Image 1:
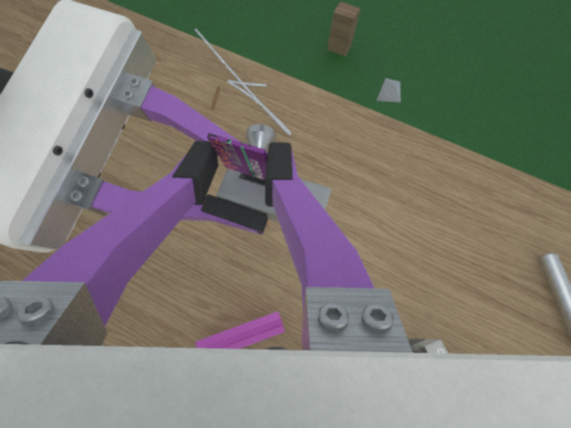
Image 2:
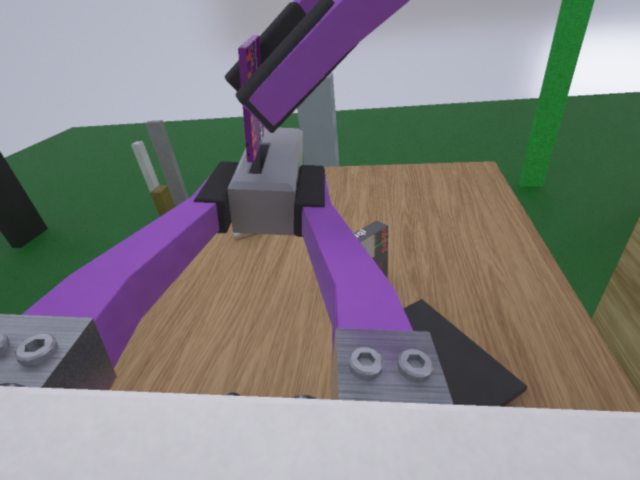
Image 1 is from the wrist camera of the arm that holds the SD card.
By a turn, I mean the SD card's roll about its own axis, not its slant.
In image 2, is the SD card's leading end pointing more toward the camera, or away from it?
away
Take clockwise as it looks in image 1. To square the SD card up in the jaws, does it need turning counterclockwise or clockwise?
counterclockwise
